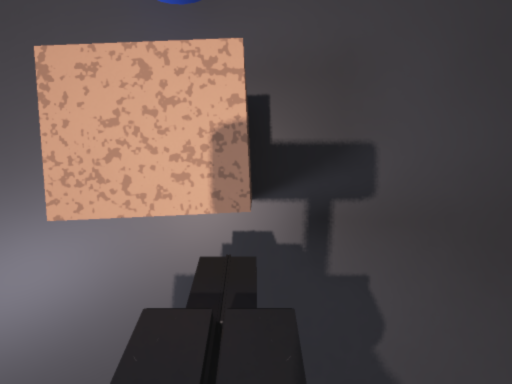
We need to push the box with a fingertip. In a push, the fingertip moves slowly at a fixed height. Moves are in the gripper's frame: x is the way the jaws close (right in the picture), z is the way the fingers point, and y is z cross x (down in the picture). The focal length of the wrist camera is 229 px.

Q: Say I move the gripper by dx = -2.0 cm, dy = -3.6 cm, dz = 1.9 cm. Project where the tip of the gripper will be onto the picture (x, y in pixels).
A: [180, 172]

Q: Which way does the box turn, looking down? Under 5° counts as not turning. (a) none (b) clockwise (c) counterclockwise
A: a

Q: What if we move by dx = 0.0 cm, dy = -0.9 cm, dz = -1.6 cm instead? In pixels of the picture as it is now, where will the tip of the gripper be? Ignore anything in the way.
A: [224, 290]
